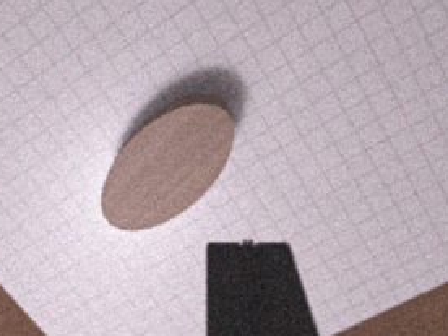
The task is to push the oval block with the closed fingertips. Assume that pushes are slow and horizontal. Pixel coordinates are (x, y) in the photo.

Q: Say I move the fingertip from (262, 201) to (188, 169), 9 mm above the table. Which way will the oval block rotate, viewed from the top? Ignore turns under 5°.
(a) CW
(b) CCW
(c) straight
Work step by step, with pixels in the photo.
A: In the photo, it goes mostly left.
The center of mass is at (167, 162).
The push's line passes through the center of mass.
Pushing left, through the center of mass, slides it with almost no turn.
Answer: c
